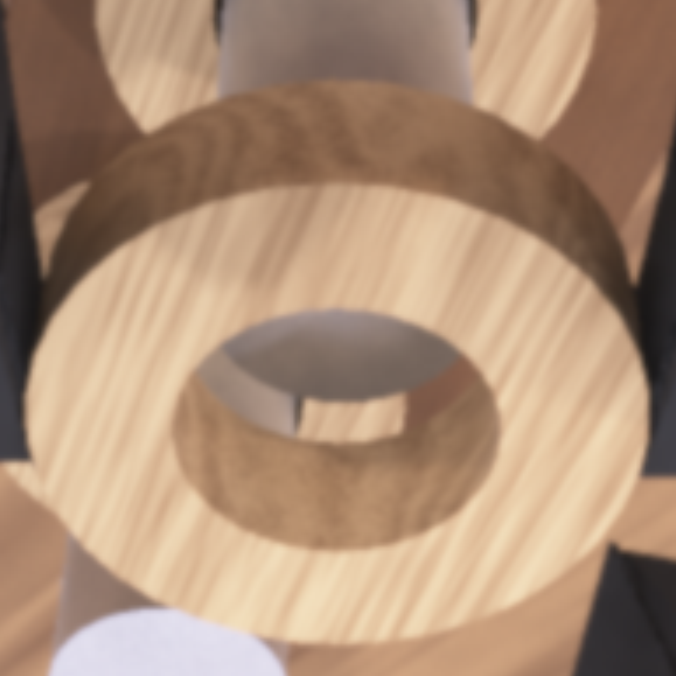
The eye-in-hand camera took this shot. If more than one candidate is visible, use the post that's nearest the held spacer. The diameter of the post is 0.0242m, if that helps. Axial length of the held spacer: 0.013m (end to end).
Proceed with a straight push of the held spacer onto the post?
Yes. It's lined up and straight, so slide it straight on.
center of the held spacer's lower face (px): [337, 327]
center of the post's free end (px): [343, 298]
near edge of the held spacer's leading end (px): [339, 77]
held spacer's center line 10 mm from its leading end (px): [336, 407]
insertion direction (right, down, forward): [0.02, -0.71, 0.70]
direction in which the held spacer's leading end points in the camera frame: [0.02, -0.71, 0.70]
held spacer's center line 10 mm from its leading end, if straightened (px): [337, 407]
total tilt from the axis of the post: 0 degrees
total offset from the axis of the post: 0.6 mm
